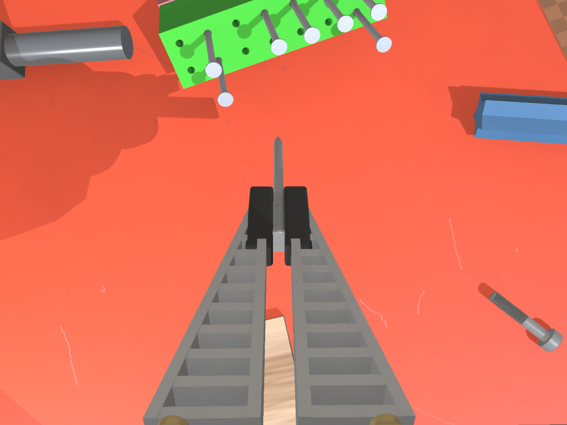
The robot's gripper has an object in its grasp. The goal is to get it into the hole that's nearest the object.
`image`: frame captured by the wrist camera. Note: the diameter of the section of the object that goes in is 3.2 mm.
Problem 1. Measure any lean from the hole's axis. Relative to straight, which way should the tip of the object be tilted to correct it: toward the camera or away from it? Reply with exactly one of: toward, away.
toward

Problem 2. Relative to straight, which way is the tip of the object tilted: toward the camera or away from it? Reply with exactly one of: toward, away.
away

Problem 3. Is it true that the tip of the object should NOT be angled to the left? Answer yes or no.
no

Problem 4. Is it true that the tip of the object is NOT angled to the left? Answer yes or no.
yes

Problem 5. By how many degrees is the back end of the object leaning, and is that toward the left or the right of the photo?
7°, toward the left.

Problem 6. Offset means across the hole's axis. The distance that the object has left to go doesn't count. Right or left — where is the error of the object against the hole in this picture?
Right

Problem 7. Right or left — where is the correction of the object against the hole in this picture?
Left
